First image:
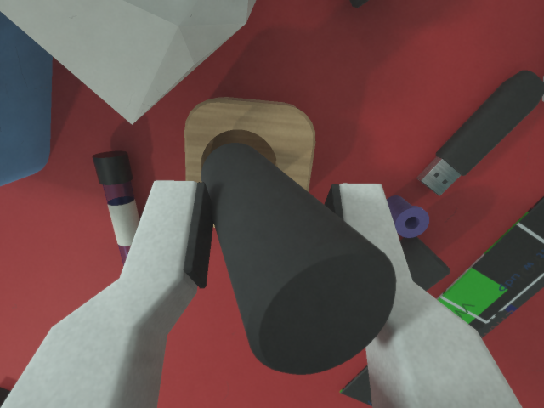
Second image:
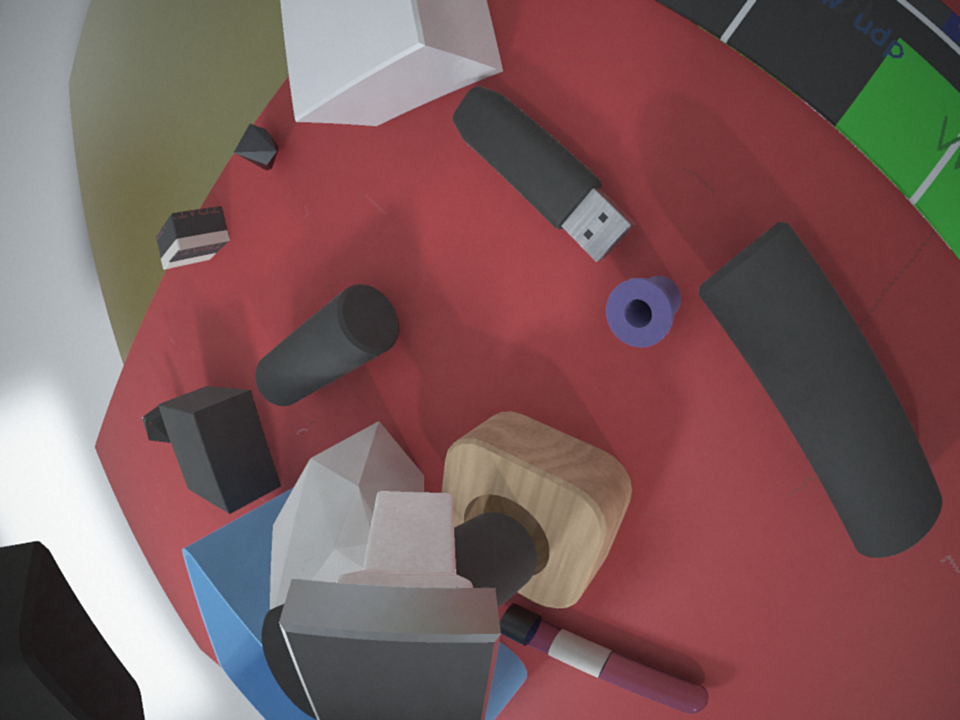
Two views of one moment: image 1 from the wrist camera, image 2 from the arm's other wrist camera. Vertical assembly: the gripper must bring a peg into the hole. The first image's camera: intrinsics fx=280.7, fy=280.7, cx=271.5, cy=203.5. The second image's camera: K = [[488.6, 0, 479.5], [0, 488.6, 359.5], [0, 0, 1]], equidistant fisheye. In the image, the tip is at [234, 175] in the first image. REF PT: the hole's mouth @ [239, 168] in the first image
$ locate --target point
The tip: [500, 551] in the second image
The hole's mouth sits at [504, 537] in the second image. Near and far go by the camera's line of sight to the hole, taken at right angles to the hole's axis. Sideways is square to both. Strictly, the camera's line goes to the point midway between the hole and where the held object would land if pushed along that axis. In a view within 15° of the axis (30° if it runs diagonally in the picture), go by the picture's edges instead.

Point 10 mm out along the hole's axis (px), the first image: [236, 176]
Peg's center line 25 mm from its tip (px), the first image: [251, 200]
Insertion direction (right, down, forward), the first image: [-0.01, -0.39, 0.92]
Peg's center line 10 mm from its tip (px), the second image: [481, 563]
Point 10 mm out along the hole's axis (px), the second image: [484, 558]
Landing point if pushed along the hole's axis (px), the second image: [508, 542]
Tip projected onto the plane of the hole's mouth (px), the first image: [235, 171]
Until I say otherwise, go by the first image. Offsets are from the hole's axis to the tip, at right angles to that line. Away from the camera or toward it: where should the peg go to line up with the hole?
Toward it
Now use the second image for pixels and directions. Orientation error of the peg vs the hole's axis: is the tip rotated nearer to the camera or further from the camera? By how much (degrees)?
16° further
